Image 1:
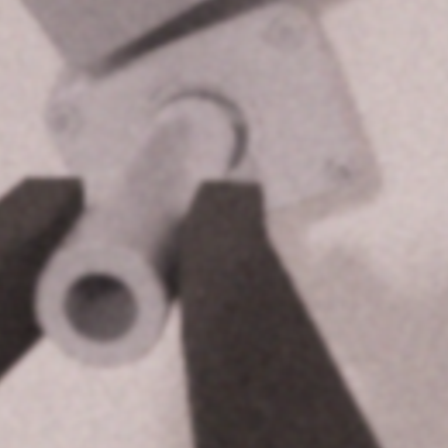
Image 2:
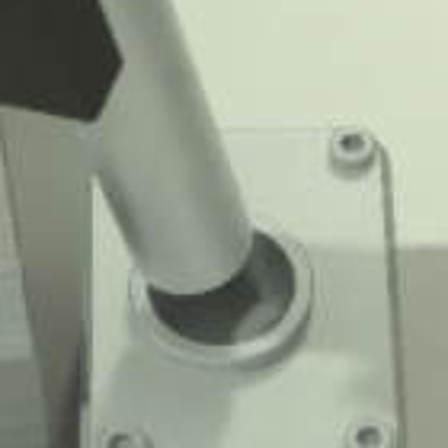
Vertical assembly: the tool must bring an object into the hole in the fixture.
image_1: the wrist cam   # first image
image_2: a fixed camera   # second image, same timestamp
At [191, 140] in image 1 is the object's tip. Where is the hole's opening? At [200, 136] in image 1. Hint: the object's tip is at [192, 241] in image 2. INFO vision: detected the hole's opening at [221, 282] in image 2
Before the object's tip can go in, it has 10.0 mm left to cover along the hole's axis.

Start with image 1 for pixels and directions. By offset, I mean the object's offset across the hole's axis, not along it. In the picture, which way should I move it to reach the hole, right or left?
right
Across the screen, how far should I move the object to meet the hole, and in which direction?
1.6 mm to the right
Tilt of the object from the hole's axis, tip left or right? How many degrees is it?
right, 6°
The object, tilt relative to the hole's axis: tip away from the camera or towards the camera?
away
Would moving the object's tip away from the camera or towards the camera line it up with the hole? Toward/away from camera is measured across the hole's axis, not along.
away
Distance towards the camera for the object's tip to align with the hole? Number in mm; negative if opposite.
-3.5
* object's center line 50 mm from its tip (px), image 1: [147, 220]
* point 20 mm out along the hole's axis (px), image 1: [196, 179]
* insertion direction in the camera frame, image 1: [-0.02, -0.59, 0.81]
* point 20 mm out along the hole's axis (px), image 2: [220, 198]
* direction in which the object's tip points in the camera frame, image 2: [0.11, 0.52, 0.85]
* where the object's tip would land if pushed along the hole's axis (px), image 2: [193, 282]
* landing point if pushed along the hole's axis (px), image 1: [193, 119]
